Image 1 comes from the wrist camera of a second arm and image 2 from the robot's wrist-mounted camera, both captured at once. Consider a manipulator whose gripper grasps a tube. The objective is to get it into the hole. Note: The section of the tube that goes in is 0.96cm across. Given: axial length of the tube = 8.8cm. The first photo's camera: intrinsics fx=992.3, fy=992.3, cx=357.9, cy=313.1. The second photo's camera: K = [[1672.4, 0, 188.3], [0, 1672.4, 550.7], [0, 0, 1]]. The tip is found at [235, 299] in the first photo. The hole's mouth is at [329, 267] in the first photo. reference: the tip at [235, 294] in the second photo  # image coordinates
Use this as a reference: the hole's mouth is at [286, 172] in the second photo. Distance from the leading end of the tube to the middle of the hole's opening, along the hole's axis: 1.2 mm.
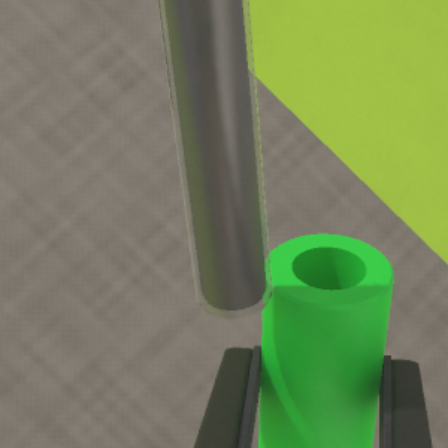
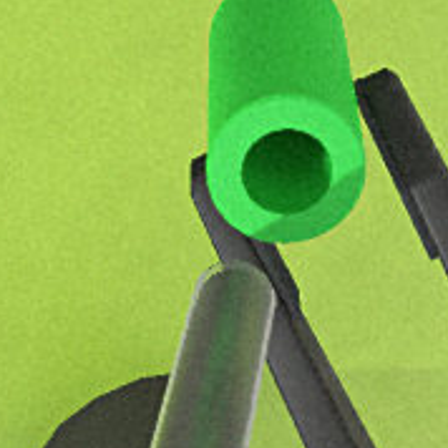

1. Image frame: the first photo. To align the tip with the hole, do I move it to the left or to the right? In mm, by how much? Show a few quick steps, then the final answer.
Tip at [235, 299], hole at [329, 267]
Gap along the axis ≈ 1.2 mm
Pushed straight in, it lands at [235, 307]
Its miss has a component of 92.1 px to the left
Scale that way ≈ 7.63 px/mm
Offset = 92.1 / 7.63 = 12.1 mm
Final answer: 12.1 mm right
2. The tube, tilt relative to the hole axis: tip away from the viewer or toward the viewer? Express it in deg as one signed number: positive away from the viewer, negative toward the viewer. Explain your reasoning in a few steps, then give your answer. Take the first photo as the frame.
If it were straight, the tube would be seen about 53° from end-on
It's seen about 57° from end-on
Its tail end leans 57 - 53 = 4° away from the viewer, so its tip points toward the viewer
Final answer: -4
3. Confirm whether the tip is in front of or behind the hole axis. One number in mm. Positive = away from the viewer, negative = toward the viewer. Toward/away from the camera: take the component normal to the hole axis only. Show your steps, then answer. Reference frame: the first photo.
The first photo: tip at [235, 299], hole at [329, 267]
The second photo: tip at [235, 294], hole at [286, 172]
Let g be the gap along the axis, d the offset away from the first photo's camera, and s the offset to the right in the first photo
s ≈ -12.1 mm
In the first photo it looks -4.9 mm out along the axis: 0.82 g + 0.57 d + 0.03 s = -4.9
In the second photo it looks 13.2 mm out along the axis: 0.4 g - 0.83 d - 0.37 s = 13.2
Solving: g = 1.3 mm, d = -9.9 mm
Final answer: -9.9
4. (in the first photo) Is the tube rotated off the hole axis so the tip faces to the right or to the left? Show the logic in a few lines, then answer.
Tip at [235, 299]
30 mm back along its center line: [210, 70]
If it were straight, that would be at [237, 77]
The difference has a component of 27.6 px to the left
At about 9.28 px/mm, that's 27.6 / 9.28 = 3.0 mm
Its tail end leans asin(3.0 / 30) = 6° that way, so its tip points to the right
Final answer: right
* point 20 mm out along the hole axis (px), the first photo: [339, 135]
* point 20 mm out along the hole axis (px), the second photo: [292, 253]
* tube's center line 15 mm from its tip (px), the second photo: [220, 359]
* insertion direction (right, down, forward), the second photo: [0.02, -0.60, 0.80]
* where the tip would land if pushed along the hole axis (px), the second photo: [235, 289]
